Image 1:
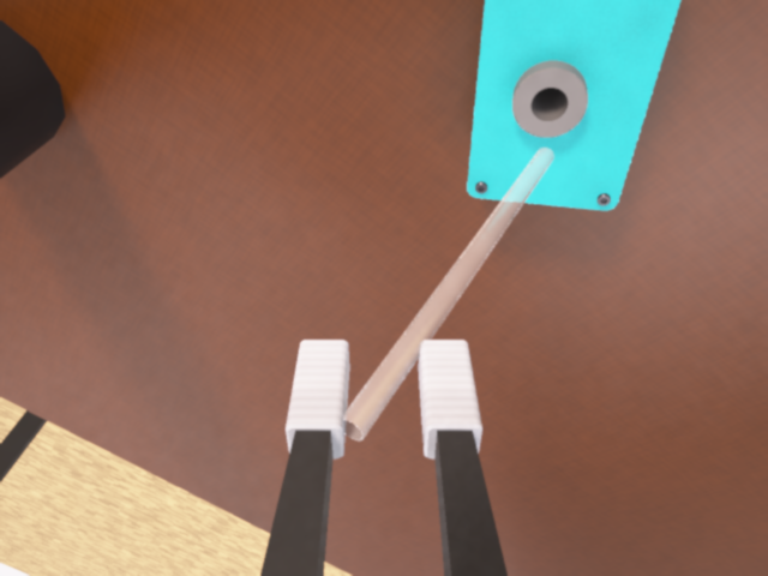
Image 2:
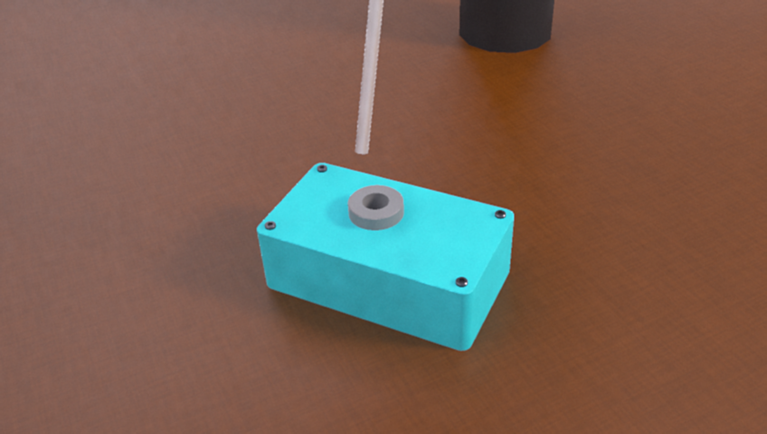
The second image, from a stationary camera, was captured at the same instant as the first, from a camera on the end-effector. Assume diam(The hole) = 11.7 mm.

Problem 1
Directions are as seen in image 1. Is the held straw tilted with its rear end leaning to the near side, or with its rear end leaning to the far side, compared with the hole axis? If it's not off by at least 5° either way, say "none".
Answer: none
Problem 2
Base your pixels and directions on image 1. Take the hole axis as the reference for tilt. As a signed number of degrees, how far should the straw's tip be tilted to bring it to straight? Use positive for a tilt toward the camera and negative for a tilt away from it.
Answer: +4°
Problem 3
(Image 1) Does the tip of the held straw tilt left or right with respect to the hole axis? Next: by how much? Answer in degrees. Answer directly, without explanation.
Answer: Right, 17°
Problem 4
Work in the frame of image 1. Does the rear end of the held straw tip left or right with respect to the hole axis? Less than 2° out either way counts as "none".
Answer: Left
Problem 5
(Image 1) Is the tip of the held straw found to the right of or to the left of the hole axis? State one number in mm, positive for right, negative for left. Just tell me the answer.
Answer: -1.2
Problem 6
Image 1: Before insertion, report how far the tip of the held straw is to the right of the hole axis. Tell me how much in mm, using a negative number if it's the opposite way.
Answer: -1.2
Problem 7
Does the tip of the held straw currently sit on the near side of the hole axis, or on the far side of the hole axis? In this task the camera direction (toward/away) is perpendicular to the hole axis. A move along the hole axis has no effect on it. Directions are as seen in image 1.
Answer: Far side
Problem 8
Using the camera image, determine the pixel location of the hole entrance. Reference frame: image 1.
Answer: (549, 104)
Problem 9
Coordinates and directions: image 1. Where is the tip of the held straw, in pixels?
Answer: (545, 155)
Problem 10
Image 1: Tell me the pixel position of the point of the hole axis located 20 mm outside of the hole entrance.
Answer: (549, 133)
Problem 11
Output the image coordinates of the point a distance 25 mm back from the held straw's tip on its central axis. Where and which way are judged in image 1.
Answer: (517, 195)
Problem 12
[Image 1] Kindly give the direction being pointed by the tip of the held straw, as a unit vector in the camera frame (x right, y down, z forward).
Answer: [0.49, -0.59, 0.64]
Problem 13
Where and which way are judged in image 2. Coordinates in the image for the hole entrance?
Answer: (375, 201)
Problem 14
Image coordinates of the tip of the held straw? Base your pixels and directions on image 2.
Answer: (361, 151)
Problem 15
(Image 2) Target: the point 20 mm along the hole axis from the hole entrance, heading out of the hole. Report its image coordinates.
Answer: (373, 163)
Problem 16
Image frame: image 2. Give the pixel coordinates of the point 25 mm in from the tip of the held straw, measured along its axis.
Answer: (367, 92)
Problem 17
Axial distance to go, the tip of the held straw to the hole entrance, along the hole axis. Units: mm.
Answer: 24.0 mm
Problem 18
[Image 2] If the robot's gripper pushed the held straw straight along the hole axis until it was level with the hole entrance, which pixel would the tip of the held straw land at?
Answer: (364, 197)
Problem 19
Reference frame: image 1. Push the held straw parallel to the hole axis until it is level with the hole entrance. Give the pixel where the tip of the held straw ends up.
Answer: (545, 120)
